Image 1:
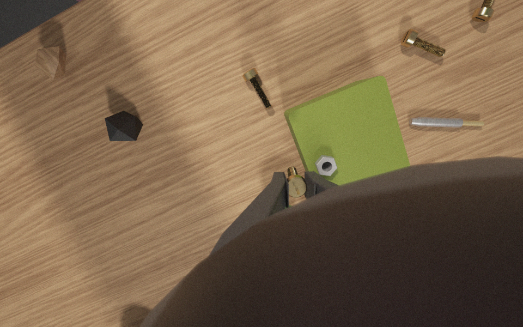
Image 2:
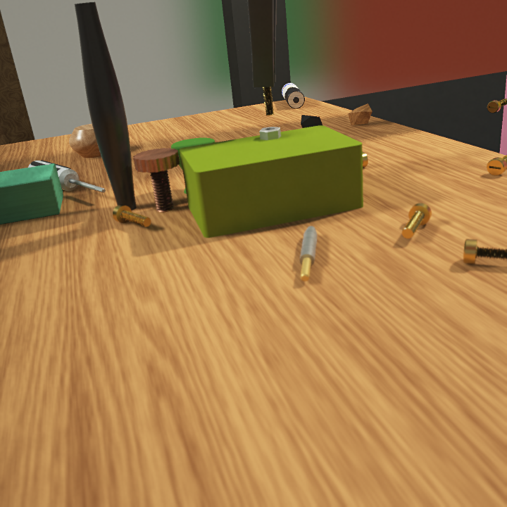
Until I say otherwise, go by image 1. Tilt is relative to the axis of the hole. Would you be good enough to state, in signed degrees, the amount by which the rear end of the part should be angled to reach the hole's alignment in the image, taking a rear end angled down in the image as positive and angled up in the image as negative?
-2°
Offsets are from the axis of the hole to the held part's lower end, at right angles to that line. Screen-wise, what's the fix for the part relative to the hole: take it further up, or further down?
Take it further up on the screen.
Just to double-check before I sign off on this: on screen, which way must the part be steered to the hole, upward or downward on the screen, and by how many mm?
Upward, 2 mm
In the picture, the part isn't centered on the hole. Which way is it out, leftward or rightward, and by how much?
Leftward, 23 mm
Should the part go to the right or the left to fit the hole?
It should go to the right.
